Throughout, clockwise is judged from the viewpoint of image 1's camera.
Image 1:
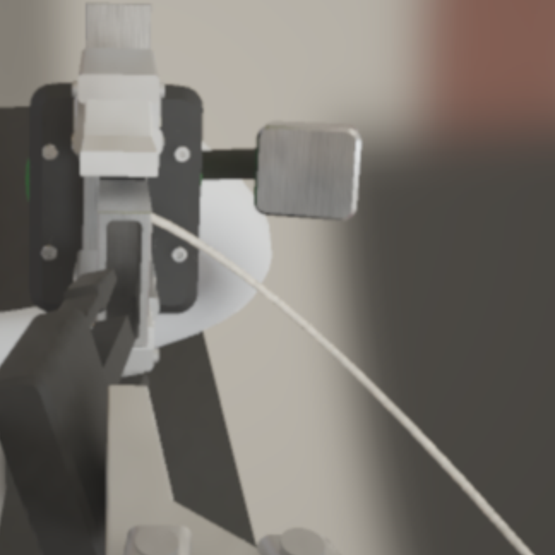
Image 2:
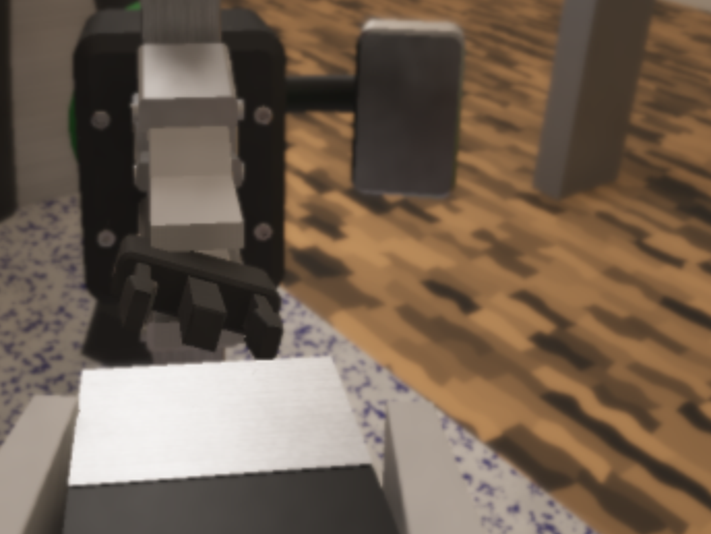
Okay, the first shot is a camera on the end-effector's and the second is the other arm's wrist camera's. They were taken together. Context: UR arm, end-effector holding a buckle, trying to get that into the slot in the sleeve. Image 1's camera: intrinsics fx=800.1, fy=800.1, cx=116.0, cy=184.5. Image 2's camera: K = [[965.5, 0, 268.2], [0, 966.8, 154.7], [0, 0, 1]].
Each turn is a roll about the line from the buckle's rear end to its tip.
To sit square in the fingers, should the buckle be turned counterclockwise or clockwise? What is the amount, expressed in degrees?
clockwise, 18°

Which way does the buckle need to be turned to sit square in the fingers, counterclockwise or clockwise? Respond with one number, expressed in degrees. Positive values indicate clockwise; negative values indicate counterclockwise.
18
